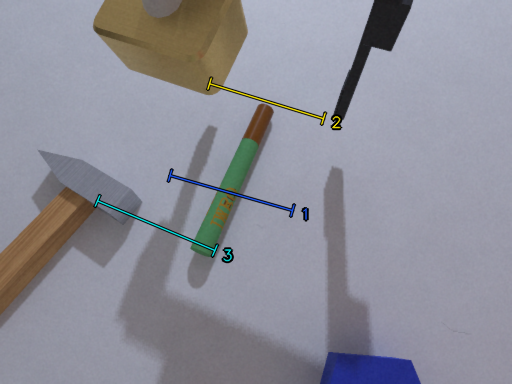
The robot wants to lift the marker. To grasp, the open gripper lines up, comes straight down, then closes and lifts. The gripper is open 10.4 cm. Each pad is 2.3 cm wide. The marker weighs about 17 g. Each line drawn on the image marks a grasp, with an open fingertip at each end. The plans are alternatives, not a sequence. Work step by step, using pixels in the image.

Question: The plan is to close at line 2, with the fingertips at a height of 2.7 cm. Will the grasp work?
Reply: Open fingertips: (209, 83) and (323, 118)
Way in: clear.
Between the pads: nothing. They close 1.0 cm short of it.
Answer: No.

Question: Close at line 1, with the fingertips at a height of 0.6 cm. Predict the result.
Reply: Open fingertips: (170, 175) and (292, 210)
Way in: clear.
The fingers overlap it by 1.0 cm from their tips.
Width at the pads: 1.6 cm
Once gripped, the pads press on it head-on.
Weight: about 17 g
Center of mass: (236, 172), 1.8 cm horizontally from the middle of where it's gripped
The pads can hold that.
Answer: It's held firmly, and lifts cleanly.
